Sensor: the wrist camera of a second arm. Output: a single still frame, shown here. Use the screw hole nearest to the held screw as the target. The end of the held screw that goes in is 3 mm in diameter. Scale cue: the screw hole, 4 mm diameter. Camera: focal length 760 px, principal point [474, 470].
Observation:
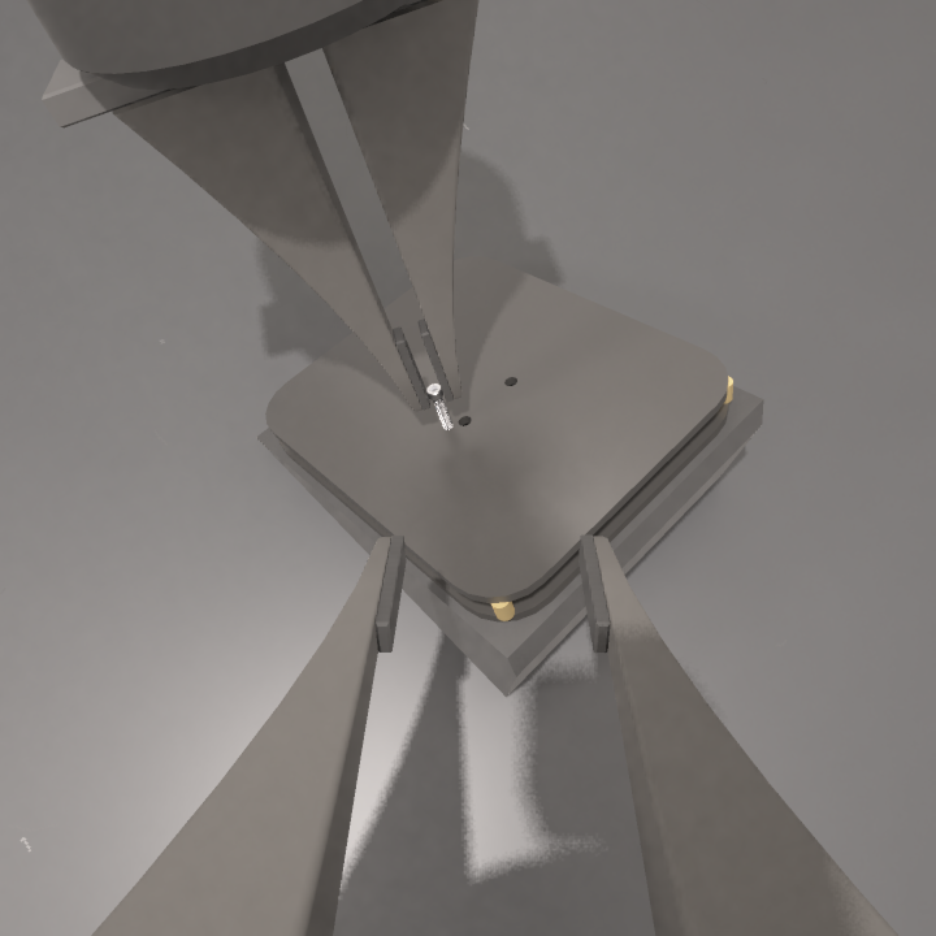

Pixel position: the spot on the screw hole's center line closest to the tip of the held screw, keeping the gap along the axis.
[464, 420]
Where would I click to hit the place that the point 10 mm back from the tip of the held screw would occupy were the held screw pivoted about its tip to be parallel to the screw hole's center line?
[439, 403]
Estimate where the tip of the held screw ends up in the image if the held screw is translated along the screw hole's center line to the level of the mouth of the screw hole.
[448, 426]
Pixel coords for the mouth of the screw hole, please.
[464, 421]
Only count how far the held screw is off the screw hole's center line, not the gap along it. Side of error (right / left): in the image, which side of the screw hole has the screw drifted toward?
Left
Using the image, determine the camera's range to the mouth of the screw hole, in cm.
22.8 cm
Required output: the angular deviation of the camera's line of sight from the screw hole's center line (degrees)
46
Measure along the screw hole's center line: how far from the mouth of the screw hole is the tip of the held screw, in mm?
0.1 mm
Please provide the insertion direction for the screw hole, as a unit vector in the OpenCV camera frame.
[0.24, 0.63, 0.74]
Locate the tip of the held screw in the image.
[448, 426]
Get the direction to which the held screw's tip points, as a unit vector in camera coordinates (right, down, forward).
[0.24, 0.63, 0.74]
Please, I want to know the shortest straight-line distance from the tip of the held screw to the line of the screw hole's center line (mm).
5.1
